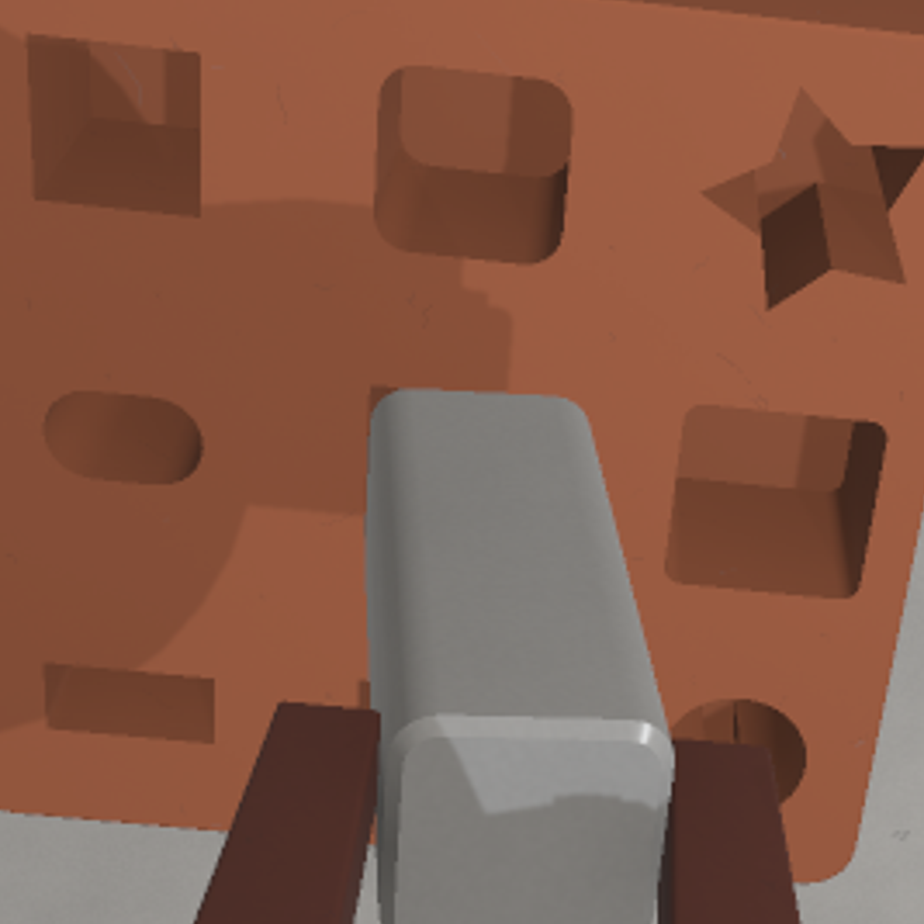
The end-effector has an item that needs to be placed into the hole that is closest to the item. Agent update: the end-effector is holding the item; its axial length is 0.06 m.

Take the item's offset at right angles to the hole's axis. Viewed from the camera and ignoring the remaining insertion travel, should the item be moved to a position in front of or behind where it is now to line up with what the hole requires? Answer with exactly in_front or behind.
in_front
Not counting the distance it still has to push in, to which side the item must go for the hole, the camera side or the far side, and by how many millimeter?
To the camera side, 11 mm.
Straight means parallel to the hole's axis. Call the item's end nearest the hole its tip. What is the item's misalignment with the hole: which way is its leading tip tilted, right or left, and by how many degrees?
Left, 7 degrees
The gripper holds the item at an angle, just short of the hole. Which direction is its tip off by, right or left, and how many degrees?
Left, 7 degrees
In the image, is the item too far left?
No
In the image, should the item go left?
Yes
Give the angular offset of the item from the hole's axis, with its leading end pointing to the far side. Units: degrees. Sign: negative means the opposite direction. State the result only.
3
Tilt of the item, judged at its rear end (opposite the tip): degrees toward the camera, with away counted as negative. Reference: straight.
3°
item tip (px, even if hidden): (475, 488)
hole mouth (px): (472, 167)
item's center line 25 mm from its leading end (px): (493, 613)
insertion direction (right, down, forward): [-0.01, -0.55, 0.84]
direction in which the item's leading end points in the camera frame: [-0.14, -0.52, 0.84]
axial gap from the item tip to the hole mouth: 55 mm
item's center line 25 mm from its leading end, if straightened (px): (454, 621)
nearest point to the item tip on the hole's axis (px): (429, 367)
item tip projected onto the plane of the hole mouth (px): (509, 271)
